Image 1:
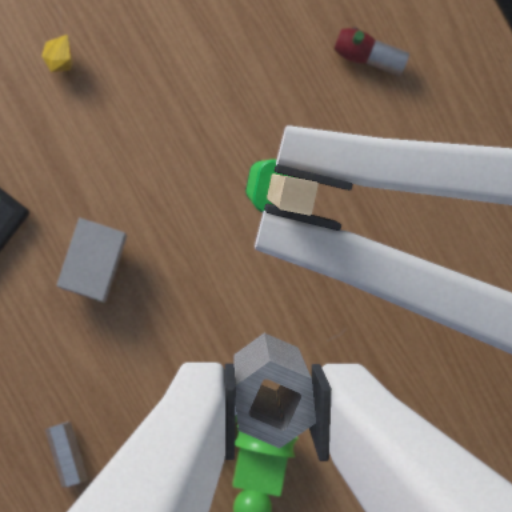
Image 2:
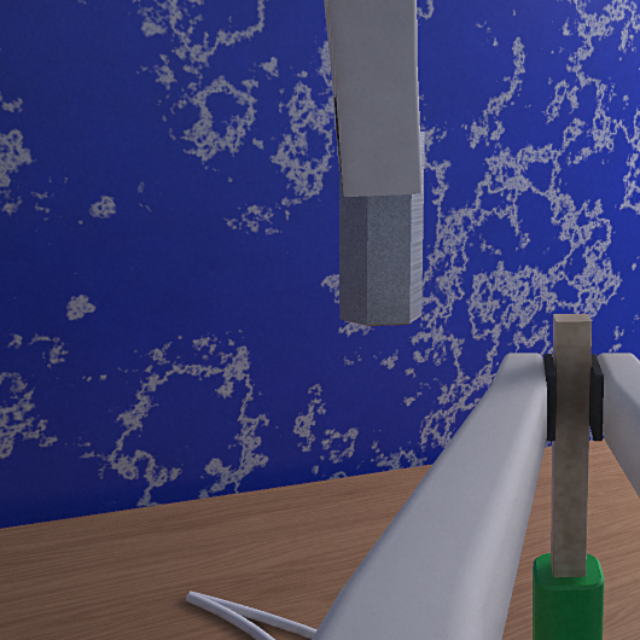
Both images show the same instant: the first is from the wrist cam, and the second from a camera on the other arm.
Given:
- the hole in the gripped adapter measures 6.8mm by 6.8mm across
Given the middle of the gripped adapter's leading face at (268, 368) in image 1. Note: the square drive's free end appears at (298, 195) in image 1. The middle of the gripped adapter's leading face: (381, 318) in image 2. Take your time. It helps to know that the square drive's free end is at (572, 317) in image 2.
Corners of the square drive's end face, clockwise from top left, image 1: (285, 175), (318, 182), (311, 215), (278, 209)
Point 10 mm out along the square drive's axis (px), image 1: (303, 197)
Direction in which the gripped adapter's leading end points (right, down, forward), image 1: [0.05, -0.15, 0.99]
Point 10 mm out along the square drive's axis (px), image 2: (573, 262)
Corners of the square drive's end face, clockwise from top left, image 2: (553, 313), (587, 313), (592, 321), (556, 321)
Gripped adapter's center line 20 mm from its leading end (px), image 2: (382, 203)
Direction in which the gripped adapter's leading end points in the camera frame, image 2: [-0.04, 0.98, 0.21]
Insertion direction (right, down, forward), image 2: [0.00, 0.97, 0.23]
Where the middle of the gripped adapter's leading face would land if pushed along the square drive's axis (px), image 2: (381, 321)
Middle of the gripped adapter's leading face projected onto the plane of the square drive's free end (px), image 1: (268, 368)
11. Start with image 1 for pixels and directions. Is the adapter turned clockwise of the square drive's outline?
Yes.
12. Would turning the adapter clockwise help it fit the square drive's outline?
No.
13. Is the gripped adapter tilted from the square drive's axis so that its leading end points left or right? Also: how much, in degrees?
Right, 1°
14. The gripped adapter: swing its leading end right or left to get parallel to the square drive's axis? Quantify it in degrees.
Left, 1°
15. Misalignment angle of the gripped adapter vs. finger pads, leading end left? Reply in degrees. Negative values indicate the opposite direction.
-1
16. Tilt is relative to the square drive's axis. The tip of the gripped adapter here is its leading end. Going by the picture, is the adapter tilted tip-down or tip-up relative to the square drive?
tip-down
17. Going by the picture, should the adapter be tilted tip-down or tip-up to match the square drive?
tip-up
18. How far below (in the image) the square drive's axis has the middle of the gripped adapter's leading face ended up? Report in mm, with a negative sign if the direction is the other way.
34
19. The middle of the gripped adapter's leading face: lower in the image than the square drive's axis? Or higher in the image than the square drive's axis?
Lower
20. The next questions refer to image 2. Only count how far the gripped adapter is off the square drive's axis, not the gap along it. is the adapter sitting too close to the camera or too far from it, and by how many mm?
too close to the camera, 1 mm
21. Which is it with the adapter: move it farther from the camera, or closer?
Move it farther from the camera, 1 mm.
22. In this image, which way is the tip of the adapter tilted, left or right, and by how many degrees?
Left, 2 degrees
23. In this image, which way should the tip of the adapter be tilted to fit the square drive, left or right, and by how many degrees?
Right, 2 degrees
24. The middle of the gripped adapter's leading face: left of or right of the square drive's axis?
Left
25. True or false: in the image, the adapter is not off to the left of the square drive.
False
